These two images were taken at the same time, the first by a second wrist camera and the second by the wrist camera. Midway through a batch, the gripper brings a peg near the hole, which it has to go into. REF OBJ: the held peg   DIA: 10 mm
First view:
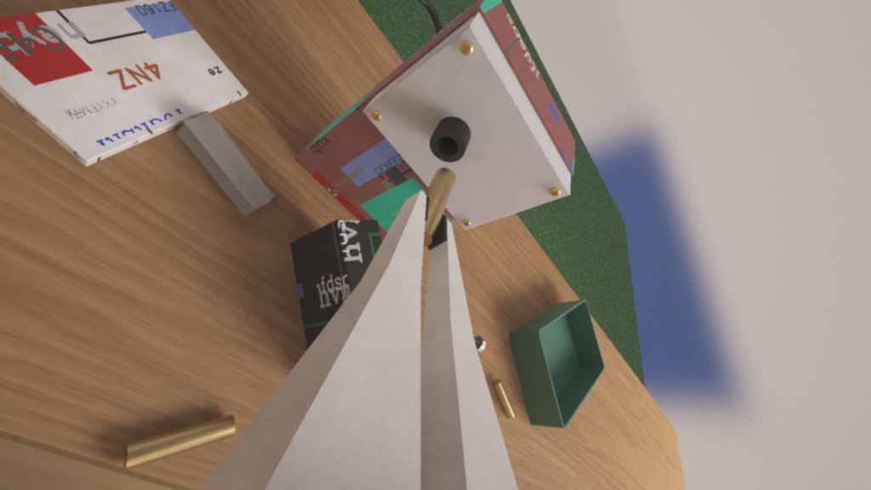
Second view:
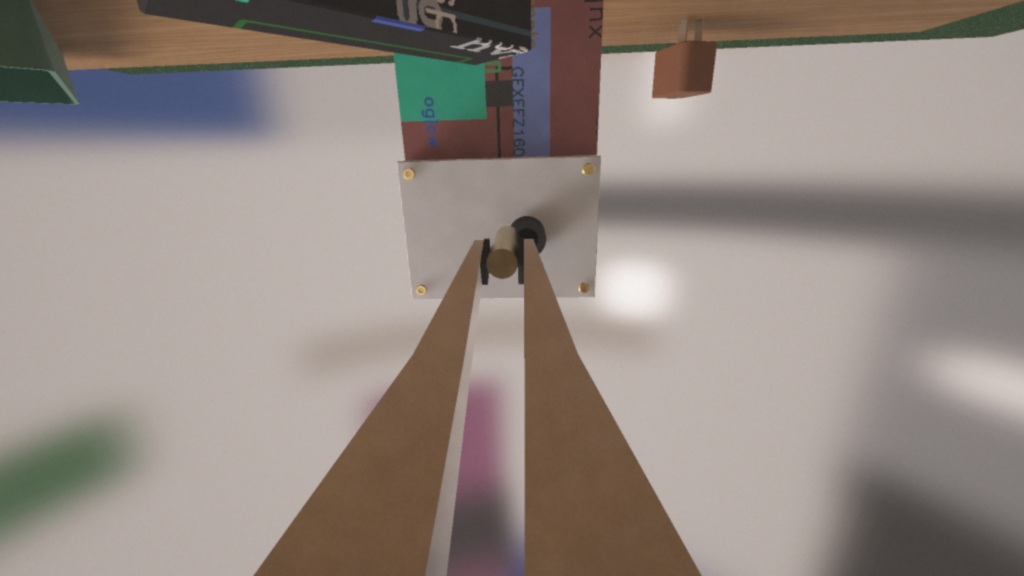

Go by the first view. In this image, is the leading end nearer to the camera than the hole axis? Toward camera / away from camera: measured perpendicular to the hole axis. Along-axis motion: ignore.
no
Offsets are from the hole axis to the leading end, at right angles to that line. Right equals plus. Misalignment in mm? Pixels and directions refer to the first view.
4.8 mm
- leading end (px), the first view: (445, 176)
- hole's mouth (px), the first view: (447, 146)
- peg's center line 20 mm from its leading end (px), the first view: (433, 205)
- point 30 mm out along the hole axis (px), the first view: (428, 187)
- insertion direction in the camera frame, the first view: [0.28, -0.73, 0.63]
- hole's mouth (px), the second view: (526, 239)
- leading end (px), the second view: (507, 237)
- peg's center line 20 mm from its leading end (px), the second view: (504, 249)
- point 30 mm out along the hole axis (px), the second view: (527, 257)
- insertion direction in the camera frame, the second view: [0.04, -0.32, 0.95]
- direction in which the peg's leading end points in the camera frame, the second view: [0.04, -0.32, 0.95]
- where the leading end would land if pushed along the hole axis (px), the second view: (508, 232)
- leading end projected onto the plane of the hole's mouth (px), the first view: (451, 162)
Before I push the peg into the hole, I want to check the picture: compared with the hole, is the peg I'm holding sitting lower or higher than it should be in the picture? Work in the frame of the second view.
higher
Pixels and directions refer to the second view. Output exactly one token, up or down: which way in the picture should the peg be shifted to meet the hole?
down
